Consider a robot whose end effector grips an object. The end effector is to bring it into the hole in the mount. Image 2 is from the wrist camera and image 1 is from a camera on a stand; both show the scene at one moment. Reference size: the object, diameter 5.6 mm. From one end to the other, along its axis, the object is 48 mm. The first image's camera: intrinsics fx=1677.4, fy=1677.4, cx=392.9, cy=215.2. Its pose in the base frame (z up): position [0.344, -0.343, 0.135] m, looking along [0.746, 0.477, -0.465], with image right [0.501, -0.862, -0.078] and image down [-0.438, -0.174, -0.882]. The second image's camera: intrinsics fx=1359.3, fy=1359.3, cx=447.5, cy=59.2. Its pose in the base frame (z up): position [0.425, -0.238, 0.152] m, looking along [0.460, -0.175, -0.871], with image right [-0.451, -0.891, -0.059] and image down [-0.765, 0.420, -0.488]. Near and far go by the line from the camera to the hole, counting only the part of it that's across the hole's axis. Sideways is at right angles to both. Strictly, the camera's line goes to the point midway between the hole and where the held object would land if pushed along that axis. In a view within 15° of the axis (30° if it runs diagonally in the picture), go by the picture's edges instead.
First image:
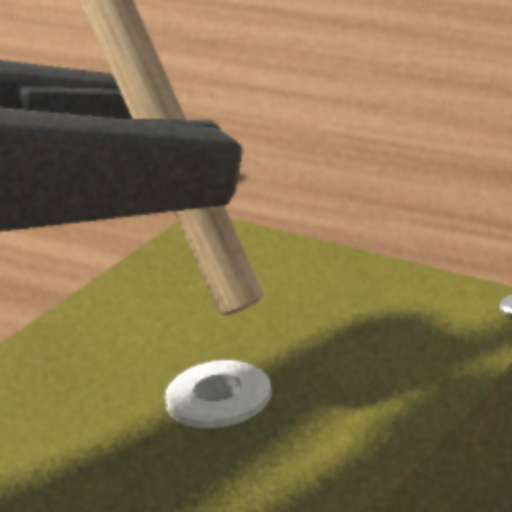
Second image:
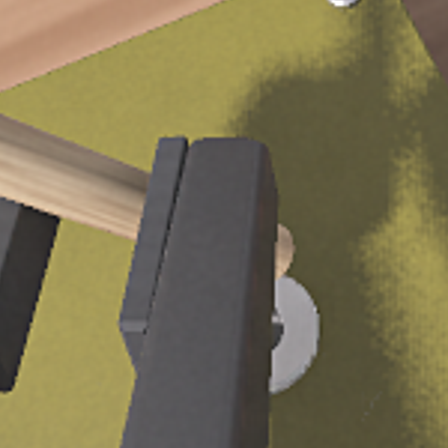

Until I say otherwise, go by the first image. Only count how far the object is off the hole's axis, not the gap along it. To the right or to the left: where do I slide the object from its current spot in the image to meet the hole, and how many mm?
To the left, 4 mm

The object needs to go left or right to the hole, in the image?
Left

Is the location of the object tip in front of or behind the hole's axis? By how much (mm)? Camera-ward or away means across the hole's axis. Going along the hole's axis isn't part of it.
in front, 2 mm

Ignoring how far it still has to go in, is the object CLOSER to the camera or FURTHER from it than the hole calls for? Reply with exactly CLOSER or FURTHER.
CLOSER

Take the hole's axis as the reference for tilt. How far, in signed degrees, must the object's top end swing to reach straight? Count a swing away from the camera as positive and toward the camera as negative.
-24°

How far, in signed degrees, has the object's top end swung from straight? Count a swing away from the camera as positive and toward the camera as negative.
+24°

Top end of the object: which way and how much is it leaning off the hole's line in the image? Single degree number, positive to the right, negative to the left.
-15°

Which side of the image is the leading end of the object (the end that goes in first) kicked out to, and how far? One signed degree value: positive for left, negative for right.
-15°

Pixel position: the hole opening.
(217, 387)

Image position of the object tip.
(243, 307)

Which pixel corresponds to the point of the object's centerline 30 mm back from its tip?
(137, 68)

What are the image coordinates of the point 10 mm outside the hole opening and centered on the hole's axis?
(206, 316)

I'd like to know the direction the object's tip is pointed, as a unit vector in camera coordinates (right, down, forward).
[0.39, 0.91, 0.10]

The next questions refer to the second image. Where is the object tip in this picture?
(272, 255)

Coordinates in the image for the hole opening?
(253, 329)

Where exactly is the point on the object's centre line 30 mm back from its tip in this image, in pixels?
(22, 163)

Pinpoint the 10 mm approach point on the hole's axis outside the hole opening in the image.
(233, 295)

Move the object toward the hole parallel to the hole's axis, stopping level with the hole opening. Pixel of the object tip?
(292, 298)

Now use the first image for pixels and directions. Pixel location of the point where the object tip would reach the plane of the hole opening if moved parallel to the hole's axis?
(255, 391)
